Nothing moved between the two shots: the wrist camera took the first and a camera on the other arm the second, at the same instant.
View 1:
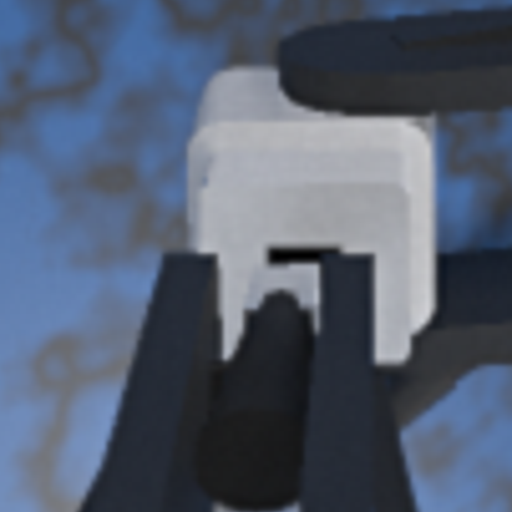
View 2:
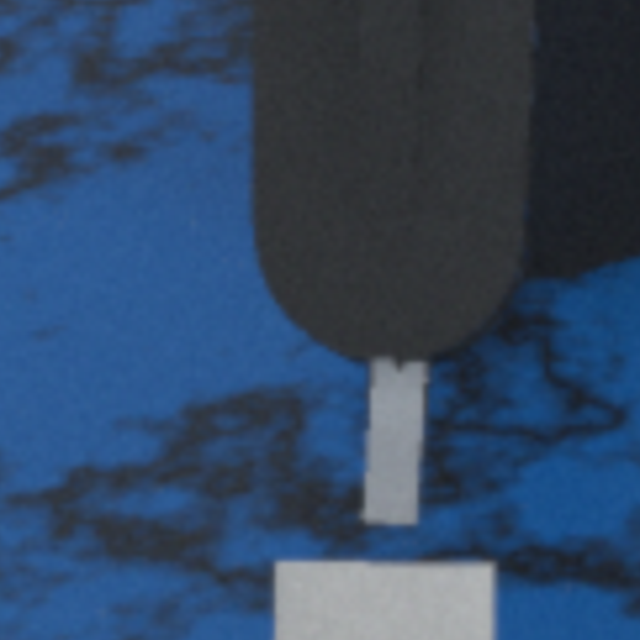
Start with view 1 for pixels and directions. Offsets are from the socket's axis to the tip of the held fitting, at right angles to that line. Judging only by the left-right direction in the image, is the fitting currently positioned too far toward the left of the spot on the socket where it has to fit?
Yes

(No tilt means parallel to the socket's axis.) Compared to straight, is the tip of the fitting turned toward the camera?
No

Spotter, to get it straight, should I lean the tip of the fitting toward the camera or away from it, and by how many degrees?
Toward the camera, 3°
